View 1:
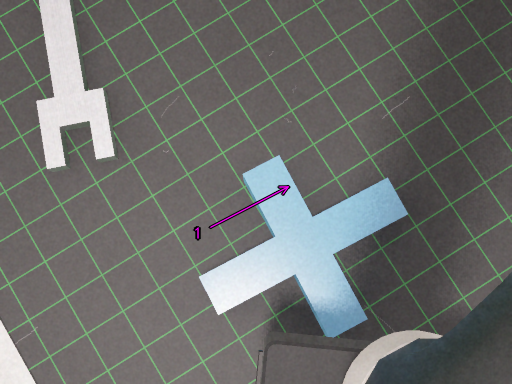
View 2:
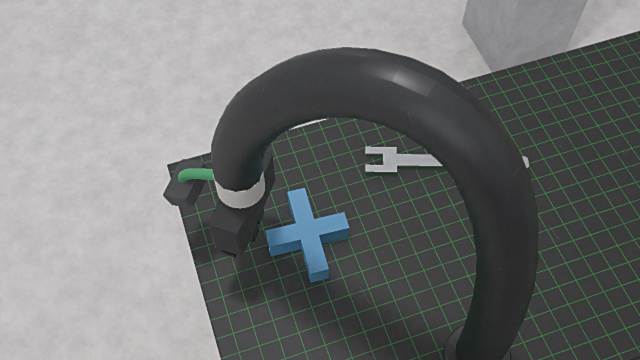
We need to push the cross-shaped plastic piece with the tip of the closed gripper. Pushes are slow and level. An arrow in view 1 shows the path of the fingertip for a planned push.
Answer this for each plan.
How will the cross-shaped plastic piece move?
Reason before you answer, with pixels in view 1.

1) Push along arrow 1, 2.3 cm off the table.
Center of mass: [302, 246]
Path: [210, 227] to [288, 186]
Looking along the push, its line passes 4.0 cm left of the center of mass.
Pushing on the left turns it clockwise.
Answer: It slides, and turns clockwise by about 25° (seen from above).
